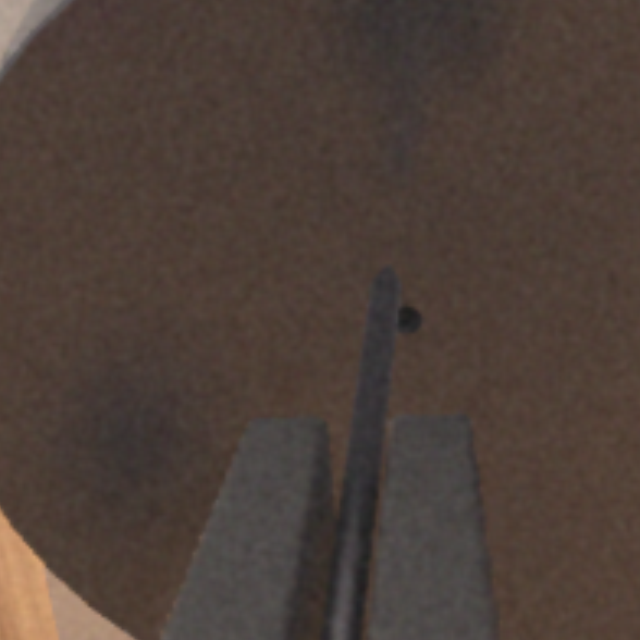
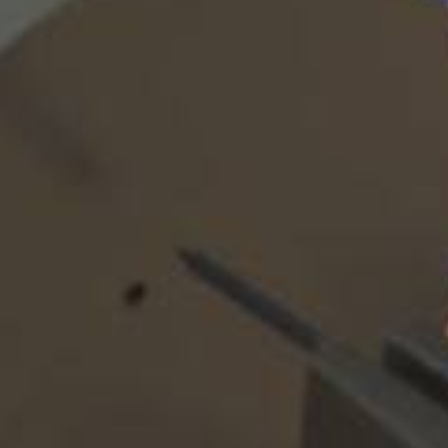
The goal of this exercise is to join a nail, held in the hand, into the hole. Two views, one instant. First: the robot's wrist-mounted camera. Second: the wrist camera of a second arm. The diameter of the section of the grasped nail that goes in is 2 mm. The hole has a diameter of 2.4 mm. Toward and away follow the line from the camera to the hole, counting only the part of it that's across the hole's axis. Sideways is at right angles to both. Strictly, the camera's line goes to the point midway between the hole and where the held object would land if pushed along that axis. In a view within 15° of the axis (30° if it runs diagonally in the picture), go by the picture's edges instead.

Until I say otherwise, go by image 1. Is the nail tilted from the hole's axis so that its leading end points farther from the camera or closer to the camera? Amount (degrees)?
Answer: 5 degrees farther
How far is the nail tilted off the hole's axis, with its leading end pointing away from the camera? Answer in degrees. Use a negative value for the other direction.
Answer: +5
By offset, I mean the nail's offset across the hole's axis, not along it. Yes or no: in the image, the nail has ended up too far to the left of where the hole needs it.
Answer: Yes
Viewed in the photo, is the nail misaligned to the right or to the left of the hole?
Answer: Left
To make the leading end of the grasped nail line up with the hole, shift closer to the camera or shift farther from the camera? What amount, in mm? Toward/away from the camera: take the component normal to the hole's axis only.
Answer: 7.7 mm farther
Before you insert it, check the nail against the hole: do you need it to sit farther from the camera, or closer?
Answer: Farther
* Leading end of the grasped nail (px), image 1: [388, 265]
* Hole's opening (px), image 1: [405, 320]
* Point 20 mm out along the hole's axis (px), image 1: [389, 498]
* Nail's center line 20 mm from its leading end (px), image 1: [368, 423]
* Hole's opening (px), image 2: [135, 294]
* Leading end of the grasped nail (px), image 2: [175, 248]
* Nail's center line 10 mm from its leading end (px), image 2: [248, 297]
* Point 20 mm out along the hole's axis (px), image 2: [273, 414]
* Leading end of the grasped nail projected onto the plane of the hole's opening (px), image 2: [140, 218]
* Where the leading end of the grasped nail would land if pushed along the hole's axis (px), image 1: [393, 225]
